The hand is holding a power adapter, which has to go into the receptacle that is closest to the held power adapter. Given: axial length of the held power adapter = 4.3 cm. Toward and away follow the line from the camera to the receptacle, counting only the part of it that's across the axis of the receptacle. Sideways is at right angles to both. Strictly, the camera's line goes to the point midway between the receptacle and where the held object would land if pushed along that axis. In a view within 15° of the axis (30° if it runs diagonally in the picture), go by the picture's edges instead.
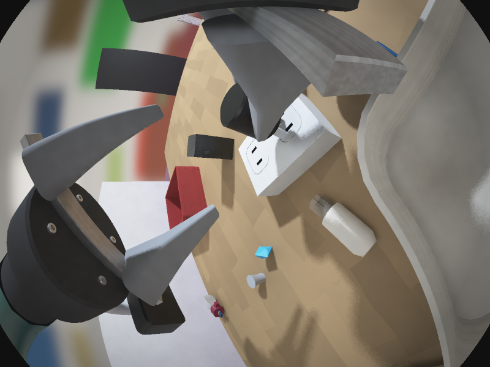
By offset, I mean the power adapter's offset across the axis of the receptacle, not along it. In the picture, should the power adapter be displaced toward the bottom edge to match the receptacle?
No
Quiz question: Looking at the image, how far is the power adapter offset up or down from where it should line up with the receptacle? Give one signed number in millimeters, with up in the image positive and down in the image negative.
-5.7 mm
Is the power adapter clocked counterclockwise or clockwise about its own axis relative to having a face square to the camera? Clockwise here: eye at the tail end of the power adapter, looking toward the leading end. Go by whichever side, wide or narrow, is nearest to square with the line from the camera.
clockwise
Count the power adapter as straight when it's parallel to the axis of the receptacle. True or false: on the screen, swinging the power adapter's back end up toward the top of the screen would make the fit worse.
True
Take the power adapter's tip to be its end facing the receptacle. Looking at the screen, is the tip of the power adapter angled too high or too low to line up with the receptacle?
Too low
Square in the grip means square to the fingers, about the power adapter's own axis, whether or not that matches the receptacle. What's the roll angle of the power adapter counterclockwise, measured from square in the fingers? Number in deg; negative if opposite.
-5
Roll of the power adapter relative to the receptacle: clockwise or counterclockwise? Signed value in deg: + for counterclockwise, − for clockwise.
-10
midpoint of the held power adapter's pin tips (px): [283, 129]
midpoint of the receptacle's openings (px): [284, 121]
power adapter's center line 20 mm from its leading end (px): [262, 117]
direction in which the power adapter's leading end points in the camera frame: [0.79, 0.17, 0.59]
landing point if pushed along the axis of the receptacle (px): [284, 129]
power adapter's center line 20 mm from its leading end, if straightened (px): [261, 122]
